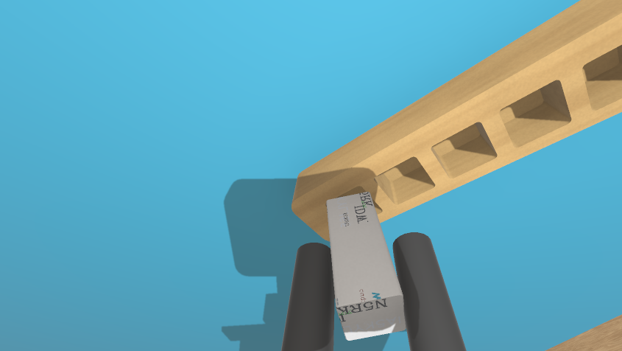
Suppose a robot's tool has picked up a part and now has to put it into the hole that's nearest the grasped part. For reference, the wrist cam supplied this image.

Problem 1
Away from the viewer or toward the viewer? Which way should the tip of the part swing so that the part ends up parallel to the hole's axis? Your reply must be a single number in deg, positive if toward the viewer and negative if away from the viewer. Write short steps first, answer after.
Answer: If it were straight, the part would be seen about 46° from end-on
It's seen about 42° from end-on
Its back end leans 46 - 42 = 4° toward the viewer, so its tip points away from the viewer
Answer: +4

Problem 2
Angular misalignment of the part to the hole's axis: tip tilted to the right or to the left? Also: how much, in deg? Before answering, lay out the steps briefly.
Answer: Tip at (351, 212)
30 mm back along its center line: (363, 274)
If it were straight, that would be at (353, 279)
The difference has a component of 10.4 px to the right
At about 3.1 px/mm, that's 10.4 / 3.1 = 3.4 mm
Its back end leans asin(3.4 / 30) = 7° that way, so its tip points to the left
Answer: Left, 7°

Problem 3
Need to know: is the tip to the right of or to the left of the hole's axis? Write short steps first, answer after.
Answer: Tip at (351, 212), hole at (354, 207)
Gap along the axis ≈ 4.5 mm
Pushed straight in, it lands at (350, 204)
Its miss has a component of 3.0 px to the left
Scale that way ≈ 2.33 px/mm
Offset = 3.0 / 2.33 = 1.3 mm
Answer: Left

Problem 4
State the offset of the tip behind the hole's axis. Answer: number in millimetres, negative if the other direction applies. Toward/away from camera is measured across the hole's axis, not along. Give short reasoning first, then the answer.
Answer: Tip at (351, 212), hole at (354, 207)
Gap along the axis ≈ 4.5 mm
Pushed straight in, it lands at (350, 204)
Its miss has a component of 3.5 px toward the viewer
Scale that way ≈ 1.68 px/mm
Offset = 3.5 / 1.68 = 2.1 mm
Answer: -2.1

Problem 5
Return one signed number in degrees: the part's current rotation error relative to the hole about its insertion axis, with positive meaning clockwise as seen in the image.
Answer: 26

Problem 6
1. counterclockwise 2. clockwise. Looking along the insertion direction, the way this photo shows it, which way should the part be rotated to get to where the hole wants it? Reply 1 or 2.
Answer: 1

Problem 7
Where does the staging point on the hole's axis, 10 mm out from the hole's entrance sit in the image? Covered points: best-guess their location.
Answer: (354, 225)

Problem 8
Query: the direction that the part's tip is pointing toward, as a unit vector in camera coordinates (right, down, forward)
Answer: [-0.08, -0.50, 0.86]

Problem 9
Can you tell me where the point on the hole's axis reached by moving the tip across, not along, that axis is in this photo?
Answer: (354, 215)
